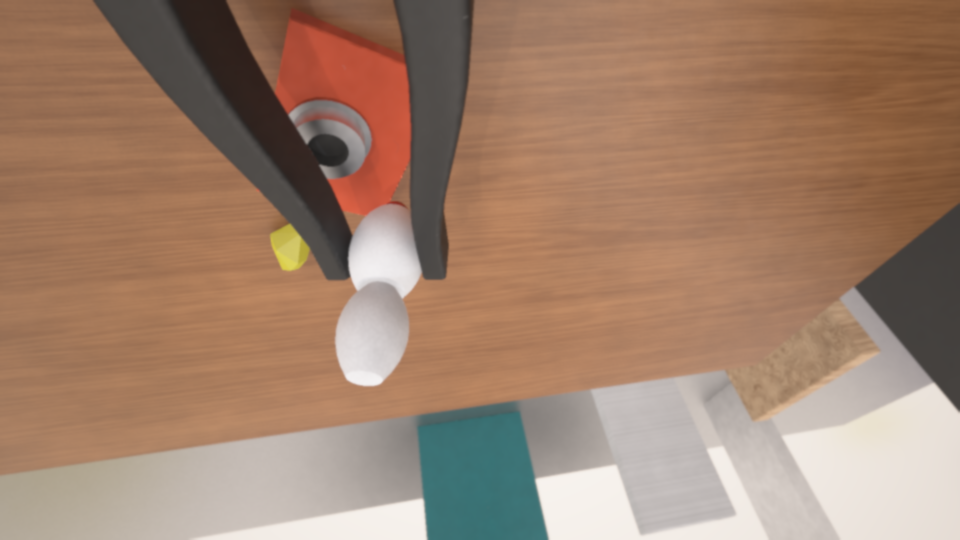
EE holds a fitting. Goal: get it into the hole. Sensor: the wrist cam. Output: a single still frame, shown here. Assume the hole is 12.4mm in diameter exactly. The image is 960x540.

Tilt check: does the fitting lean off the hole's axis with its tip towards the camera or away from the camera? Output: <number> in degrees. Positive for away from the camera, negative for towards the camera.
-2.4
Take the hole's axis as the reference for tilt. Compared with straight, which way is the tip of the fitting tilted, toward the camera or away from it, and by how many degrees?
Toward the camera, 2.4°
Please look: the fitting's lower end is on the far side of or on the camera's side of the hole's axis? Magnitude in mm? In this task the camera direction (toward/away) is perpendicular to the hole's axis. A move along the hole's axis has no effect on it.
23.1 mm to the far side
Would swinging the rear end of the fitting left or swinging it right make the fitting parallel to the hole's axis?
Right
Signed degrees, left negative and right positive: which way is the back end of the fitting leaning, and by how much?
-10.7°
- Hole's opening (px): (328, 150)
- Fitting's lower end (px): (396, 208)
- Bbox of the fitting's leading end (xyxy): [386, 200, 407, 215]
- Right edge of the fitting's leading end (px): (407, 209)
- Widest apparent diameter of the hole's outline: 43 px
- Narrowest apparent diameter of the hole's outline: 32 px
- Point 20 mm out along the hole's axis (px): (325, 195)
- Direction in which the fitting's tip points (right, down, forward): [0.02, -0.80, 0.60]
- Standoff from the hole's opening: 0.9 mm
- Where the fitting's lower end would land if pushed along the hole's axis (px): (396, 206)
